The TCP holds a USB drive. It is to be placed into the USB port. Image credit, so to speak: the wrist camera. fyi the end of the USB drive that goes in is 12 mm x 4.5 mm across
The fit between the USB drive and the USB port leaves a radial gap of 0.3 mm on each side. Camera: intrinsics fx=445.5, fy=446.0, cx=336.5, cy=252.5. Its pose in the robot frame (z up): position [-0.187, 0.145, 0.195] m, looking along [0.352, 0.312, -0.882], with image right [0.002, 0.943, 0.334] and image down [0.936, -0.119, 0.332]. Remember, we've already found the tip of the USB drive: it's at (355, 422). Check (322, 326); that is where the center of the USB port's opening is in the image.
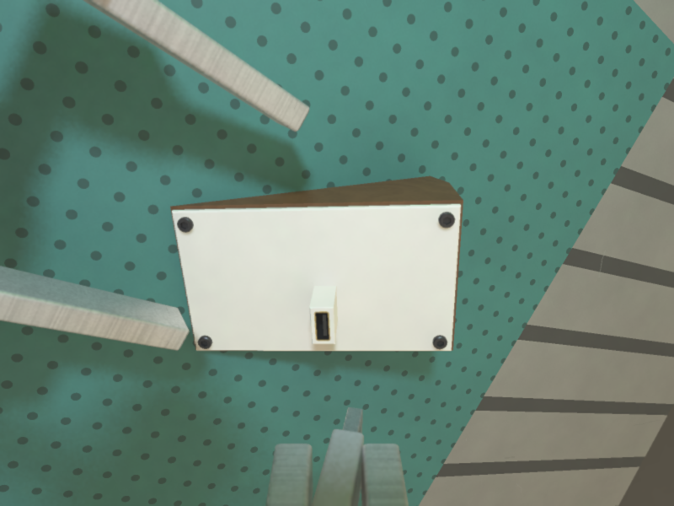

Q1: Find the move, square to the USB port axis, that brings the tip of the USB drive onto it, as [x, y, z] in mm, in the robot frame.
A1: [-5.8, -13.1, -5.4]
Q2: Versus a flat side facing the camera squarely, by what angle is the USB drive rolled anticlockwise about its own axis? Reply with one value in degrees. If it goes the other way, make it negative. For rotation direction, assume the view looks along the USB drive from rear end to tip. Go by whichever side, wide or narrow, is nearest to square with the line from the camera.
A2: 9
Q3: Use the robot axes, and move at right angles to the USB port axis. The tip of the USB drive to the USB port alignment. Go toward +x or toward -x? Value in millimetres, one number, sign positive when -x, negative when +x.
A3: 6
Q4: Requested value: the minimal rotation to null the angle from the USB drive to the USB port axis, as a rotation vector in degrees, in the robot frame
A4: [-8, -2, -1]
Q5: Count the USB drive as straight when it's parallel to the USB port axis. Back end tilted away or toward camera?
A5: away
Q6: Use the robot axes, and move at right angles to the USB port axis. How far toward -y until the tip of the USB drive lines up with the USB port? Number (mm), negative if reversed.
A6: 13
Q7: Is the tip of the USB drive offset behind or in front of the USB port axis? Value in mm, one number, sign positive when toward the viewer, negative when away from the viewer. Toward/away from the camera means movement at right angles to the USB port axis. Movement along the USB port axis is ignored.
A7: -5
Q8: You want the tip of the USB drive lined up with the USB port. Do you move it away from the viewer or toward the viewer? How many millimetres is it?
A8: Toward, 5 mm
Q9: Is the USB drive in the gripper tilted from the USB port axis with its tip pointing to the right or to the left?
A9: Right
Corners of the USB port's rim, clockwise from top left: (315, 312), (328, 312), (329, 340), (316, 340)
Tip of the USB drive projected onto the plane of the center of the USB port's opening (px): (357, 339)
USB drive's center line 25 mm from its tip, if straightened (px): (353, 493)
